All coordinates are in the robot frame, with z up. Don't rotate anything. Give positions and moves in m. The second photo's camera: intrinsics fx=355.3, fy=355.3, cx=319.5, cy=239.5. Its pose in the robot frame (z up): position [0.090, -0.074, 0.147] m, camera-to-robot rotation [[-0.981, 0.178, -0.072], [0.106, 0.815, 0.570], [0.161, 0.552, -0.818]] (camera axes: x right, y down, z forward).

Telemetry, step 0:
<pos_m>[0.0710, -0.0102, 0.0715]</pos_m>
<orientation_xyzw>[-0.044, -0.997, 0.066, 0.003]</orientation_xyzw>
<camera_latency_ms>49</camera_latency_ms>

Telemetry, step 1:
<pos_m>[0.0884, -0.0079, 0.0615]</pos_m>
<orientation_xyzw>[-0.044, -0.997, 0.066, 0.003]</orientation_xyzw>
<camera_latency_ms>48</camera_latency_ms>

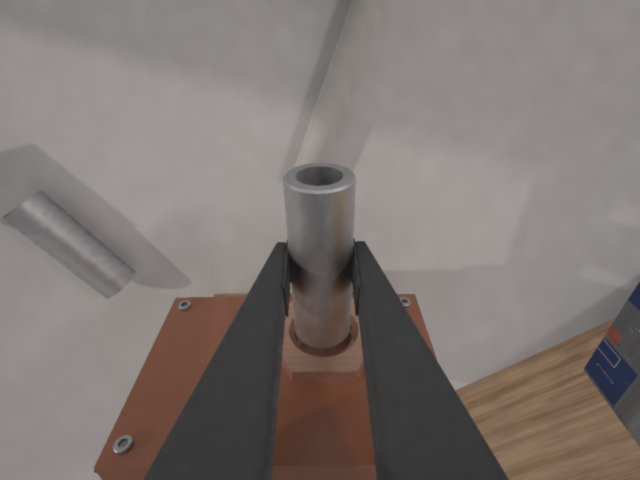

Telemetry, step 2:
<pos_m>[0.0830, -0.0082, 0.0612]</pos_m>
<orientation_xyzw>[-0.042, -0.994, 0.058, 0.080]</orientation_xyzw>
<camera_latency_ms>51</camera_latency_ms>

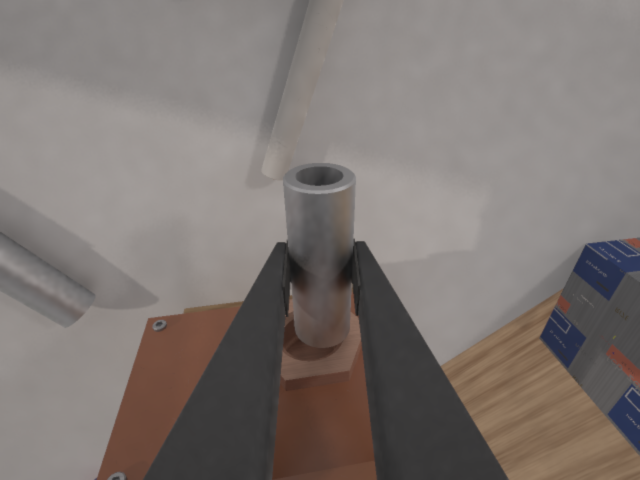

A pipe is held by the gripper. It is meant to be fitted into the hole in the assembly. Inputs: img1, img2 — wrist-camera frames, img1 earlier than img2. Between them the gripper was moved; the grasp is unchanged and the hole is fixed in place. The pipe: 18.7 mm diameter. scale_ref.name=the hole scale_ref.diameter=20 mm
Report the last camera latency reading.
51 ms
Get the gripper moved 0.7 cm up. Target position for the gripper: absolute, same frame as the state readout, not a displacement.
[0.0830, -0.0082, 0.0682]
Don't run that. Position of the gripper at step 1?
[0.0884, -0.0079, 0.0615]
